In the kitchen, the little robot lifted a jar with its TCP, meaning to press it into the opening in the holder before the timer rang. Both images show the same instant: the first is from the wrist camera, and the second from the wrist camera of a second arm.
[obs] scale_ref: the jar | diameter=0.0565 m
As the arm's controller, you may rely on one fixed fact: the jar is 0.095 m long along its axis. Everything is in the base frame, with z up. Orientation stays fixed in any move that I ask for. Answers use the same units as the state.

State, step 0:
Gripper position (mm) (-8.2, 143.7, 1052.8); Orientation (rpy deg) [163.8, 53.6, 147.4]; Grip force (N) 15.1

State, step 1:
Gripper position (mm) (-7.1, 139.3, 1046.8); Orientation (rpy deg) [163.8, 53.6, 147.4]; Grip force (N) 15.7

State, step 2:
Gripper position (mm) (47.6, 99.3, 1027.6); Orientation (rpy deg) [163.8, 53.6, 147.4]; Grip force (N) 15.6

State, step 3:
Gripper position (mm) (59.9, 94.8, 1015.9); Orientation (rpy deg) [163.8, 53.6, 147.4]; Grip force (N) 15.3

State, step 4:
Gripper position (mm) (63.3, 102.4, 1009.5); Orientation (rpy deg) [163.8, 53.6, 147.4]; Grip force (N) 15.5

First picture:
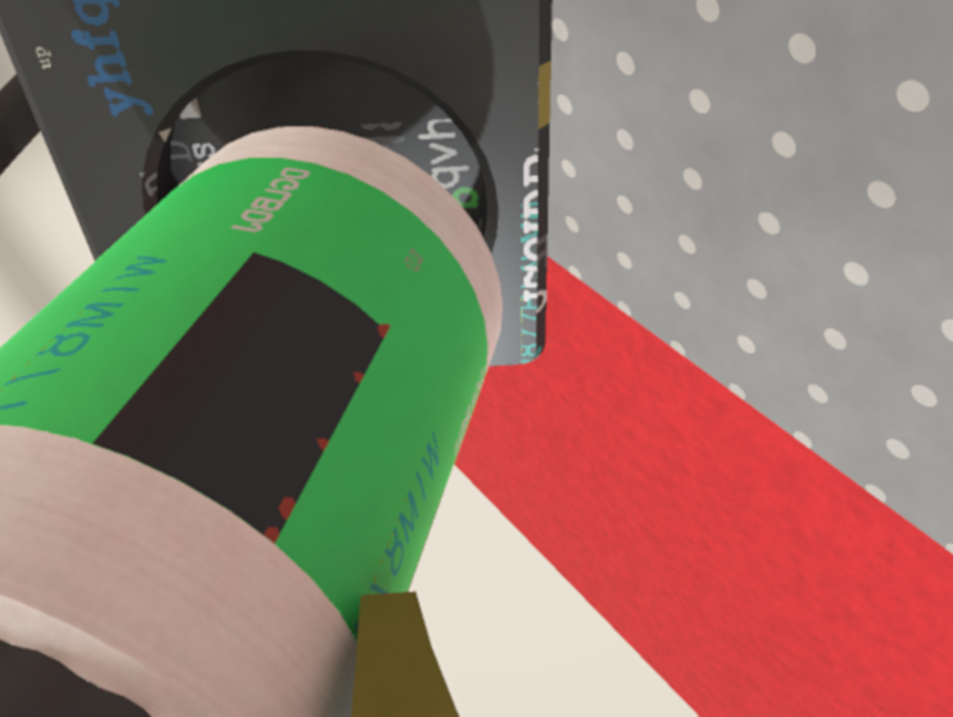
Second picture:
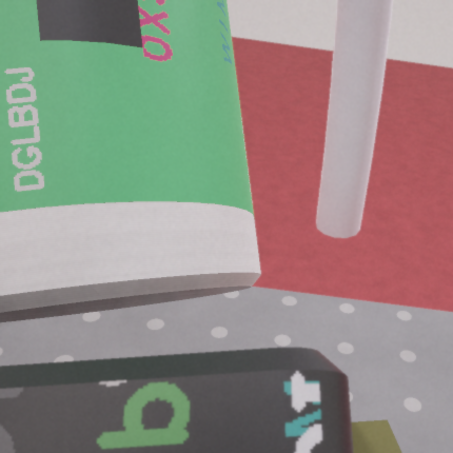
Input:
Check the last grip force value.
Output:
15.5 N
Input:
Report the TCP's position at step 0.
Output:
(-8.2, 143.7, 1052.8)
